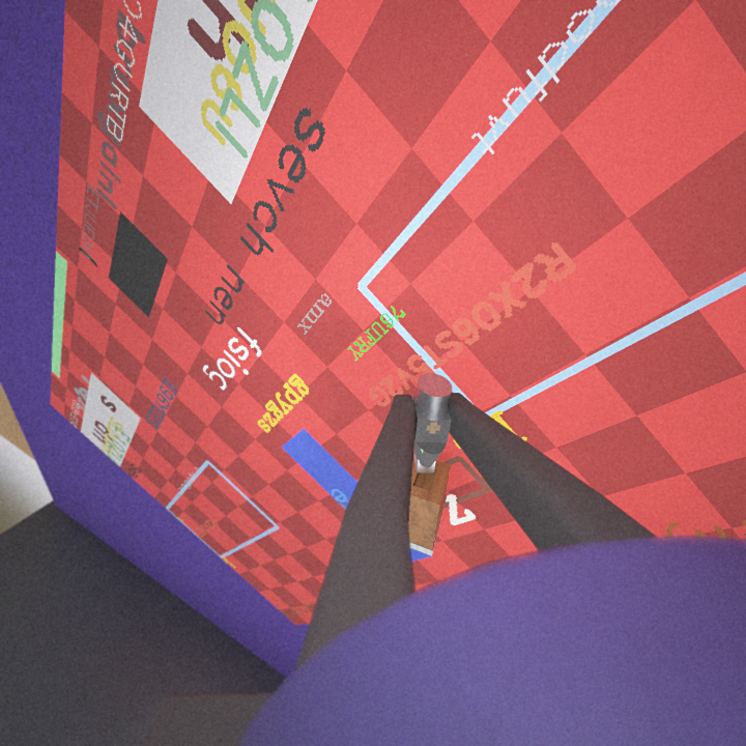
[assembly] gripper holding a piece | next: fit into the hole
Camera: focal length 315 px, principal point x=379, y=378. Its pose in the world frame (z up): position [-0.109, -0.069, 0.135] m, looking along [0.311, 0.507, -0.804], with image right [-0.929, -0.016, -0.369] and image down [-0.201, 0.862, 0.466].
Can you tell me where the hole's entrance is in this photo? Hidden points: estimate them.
x=425, y=477
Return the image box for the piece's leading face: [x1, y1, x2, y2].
[413, 453, 432, 473]
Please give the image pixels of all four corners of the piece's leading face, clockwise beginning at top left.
x=413, y=453, x=428, y=453, x=432, y=473, x=416, y=473
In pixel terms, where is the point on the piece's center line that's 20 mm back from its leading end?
x=427, y=430
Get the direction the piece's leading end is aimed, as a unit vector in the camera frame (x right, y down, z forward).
[-0.04, 0.88, 0.48]
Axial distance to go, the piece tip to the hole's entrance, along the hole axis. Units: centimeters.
0.88 cm
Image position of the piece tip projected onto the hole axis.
x=427, y=464
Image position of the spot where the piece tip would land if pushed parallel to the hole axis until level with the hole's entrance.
x=421, y=475
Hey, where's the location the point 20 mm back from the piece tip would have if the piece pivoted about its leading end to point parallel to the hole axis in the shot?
x=426, y=431
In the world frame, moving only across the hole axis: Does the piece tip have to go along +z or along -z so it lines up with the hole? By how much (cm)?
0.01 cm +z
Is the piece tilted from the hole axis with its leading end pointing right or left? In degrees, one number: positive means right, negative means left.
-1
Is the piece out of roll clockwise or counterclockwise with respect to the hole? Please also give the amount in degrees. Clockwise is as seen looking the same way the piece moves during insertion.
22° counterclockwise
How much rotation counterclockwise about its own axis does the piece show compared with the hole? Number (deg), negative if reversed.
22
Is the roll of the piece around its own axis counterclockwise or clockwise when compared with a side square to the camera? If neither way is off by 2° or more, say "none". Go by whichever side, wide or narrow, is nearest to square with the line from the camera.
Counterclockwise
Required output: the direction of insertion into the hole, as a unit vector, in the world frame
[0.00, 1.00, 0.00]
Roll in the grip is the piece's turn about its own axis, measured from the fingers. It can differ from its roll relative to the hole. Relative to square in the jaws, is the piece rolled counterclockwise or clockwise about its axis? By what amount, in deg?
0°
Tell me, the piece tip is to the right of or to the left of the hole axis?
Left
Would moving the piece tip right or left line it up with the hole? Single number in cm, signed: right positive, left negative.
0.19
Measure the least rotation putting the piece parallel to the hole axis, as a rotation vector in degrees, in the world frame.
[-2, 0, 1]
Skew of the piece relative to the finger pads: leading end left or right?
Left
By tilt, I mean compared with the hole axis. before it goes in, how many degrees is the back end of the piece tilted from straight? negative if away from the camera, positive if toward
-2°
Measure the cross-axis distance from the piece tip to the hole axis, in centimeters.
0.20
